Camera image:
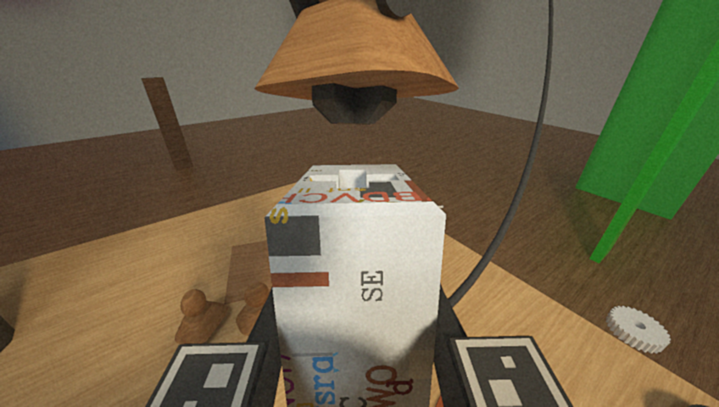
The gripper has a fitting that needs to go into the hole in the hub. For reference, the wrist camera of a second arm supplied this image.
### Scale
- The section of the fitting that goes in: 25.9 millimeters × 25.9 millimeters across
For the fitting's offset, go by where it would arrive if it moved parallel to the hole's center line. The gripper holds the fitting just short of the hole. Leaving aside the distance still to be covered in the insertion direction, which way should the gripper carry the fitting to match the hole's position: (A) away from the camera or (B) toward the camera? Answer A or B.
B
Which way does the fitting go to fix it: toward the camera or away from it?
Toward the camera, 6.3 mm.
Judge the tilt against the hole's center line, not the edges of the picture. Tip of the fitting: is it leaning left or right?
Left.
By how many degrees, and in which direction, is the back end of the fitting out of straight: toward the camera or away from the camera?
2.5°, away from the camera
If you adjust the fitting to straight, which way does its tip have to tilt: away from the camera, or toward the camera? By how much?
Away from the camera, 2.5 degrees
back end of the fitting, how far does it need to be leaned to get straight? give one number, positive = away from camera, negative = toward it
-2.5°
